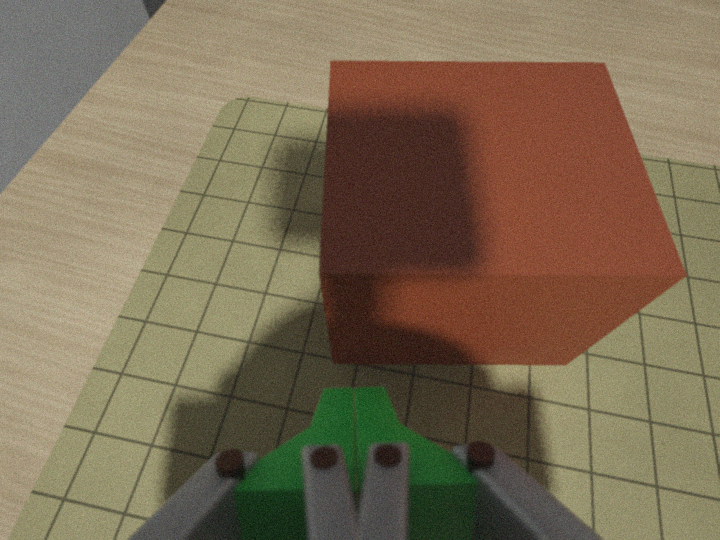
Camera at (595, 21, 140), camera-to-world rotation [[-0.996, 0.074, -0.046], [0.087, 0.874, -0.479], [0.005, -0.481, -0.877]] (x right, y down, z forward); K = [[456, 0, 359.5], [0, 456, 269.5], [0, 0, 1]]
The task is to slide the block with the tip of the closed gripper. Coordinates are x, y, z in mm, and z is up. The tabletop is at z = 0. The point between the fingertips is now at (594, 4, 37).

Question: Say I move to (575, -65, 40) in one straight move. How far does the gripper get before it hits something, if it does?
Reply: About 19 mm

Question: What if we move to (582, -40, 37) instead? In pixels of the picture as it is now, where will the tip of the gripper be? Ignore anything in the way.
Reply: (386, 253)

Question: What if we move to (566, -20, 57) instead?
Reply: (482, 279)

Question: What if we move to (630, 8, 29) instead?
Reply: (194, 472)
